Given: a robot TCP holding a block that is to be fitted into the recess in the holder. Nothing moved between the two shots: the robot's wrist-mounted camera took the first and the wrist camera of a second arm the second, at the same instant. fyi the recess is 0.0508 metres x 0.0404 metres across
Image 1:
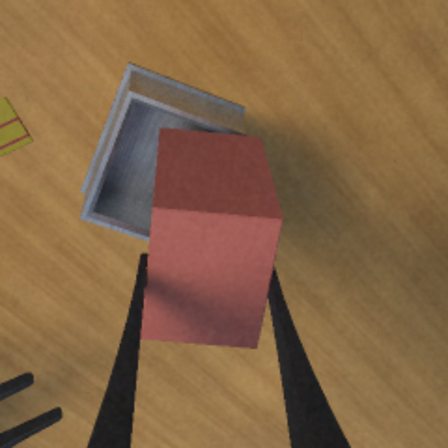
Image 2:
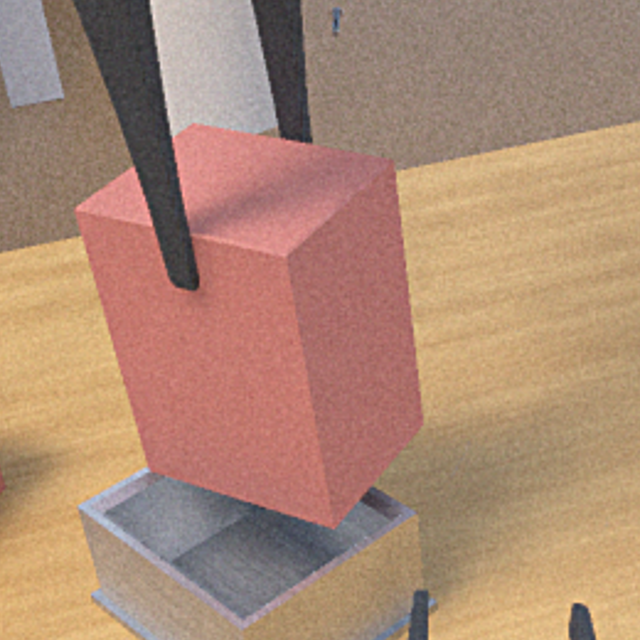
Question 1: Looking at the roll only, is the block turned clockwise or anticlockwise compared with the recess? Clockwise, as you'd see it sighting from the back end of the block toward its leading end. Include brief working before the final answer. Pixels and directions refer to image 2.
Across its leading end, its midline runs from (202, 424) to (379, 475)
Matched to the recess, that would run from (222, 409) to (359, 493)
So it's rolled about 16° anticlockwise
Answer: anticlockwise
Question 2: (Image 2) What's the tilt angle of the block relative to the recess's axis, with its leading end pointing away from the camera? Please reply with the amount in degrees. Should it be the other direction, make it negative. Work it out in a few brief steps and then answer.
If it were straight, the block would be seen about 54° from end-on
It's seen about 53° from end-on
Its back end leans 54 - 53 = 1° nearer to the camera, so its leading end points further from the camera
Answer: 1
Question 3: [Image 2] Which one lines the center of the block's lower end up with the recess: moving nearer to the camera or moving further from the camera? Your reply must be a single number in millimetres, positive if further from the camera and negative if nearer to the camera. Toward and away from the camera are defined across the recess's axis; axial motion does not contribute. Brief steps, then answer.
Image 2: leading end at (288, 449), recess at (244, 509)
Image 1: leading end at (202, 189), recess at (160, 178)
Let g be the gap along the axis, d the offset away from image 2's camera, and s the offset to the right in image 2
s ≈ 11.6 mm
In image 2 it looks 11.5 mm out along the axis: 0.78 g + 0.62 d - 0.02 s = 11.5
In image 1 it looks 4.7 mm out along the axis: 0.44 g - 0.51 d + 0.74 s = 4.7
Solving: g = 5.3 mm, d = 12.2 mm
Answer: -12.2
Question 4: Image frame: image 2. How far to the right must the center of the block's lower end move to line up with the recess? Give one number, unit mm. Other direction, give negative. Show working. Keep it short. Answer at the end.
Leading end at (288, 449), recess at (244, 509)
Gap along the axis ≈ 5.2 mm
Pushed straight in, it lands at (290, 467)
Its miss has a component of 52.6 px to the right
Scale that way ≈ 4.52 px/mm
Offset = 52.6 / 4.52 = 11.6 mm
Answer: -11.6
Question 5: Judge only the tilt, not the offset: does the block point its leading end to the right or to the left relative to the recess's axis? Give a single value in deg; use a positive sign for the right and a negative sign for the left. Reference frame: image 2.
2
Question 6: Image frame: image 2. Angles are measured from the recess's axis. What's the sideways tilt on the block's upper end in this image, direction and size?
Left, 2°
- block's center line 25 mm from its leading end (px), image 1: (204, 219)
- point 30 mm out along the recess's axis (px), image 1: (161, 214)
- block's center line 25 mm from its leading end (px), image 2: (269, 357)
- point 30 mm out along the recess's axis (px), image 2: (223, 396)
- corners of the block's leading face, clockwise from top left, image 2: (153, 471), (248, 380), (420, 427), (333, 528)
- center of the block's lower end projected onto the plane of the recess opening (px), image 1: (202, 183)
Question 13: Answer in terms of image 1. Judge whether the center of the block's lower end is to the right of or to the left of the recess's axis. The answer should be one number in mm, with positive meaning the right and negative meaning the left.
16.4
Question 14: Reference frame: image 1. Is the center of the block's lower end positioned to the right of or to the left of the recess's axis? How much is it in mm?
16.4 mm right
